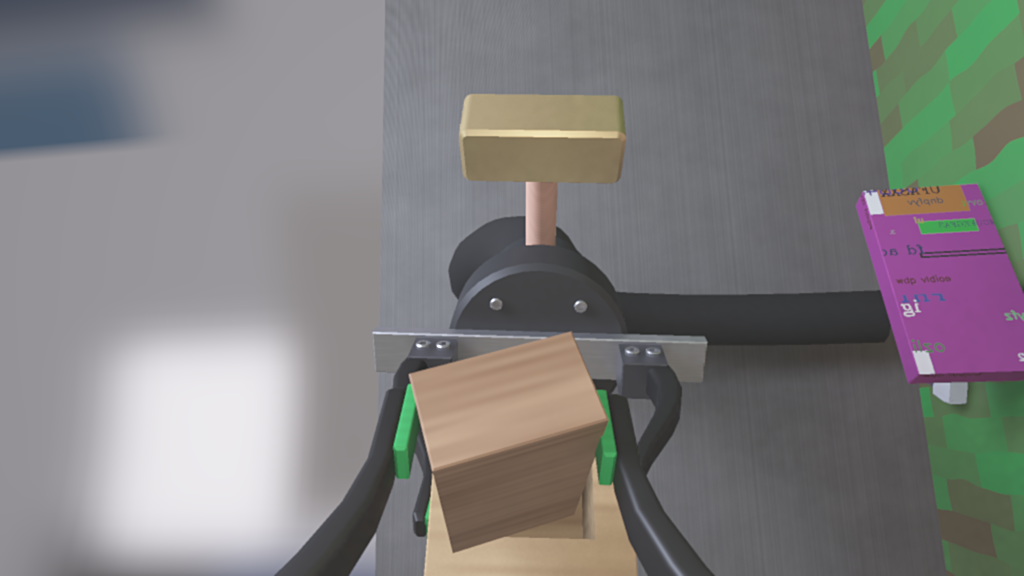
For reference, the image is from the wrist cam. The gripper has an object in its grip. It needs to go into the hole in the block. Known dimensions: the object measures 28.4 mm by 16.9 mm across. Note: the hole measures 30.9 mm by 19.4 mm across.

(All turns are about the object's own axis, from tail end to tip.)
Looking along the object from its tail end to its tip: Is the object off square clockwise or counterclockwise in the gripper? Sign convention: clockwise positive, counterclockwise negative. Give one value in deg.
-18.6
